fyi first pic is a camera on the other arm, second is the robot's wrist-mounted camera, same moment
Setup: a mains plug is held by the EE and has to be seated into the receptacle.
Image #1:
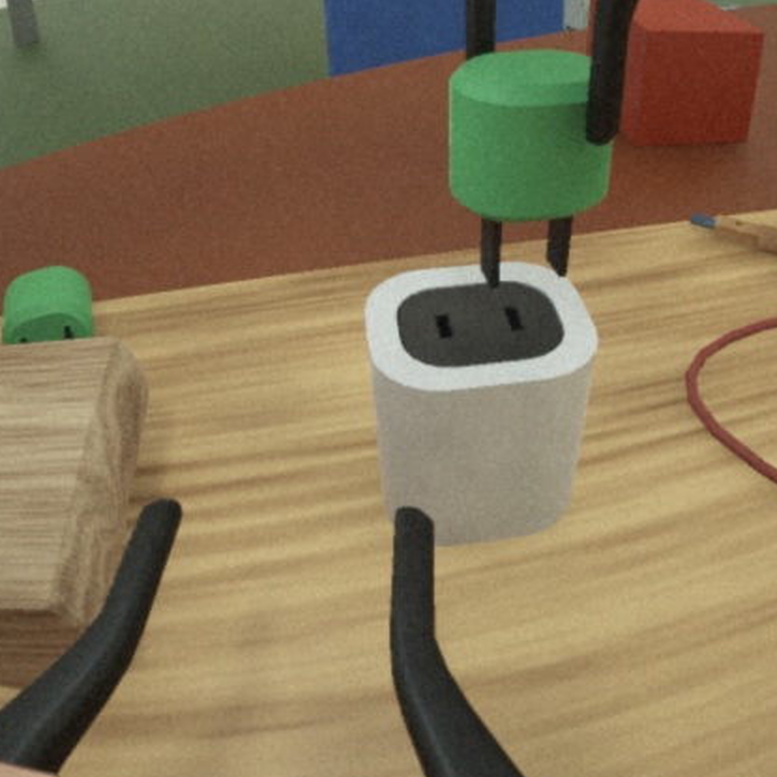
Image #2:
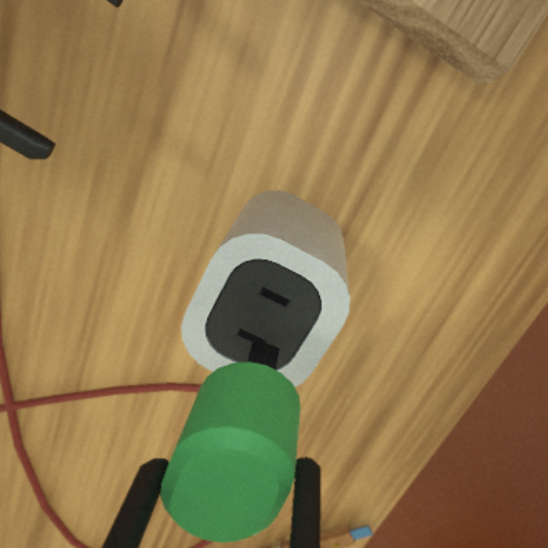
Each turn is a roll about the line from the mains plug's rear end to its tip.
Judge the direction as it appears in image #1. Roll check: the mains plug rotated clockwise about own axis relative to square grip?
Yes
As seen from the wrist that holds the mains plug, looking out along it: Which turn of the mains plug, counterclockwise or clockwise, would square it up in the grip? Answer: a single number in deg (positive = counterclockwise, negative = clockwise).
23
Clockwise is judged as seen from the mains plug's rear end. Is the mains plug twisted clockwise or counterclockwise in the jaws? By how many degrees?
Clockwise, 23°
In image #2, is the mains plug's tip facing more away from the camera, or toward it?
Away
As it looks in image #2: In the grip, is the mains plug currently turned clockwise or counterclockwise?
Clockwise
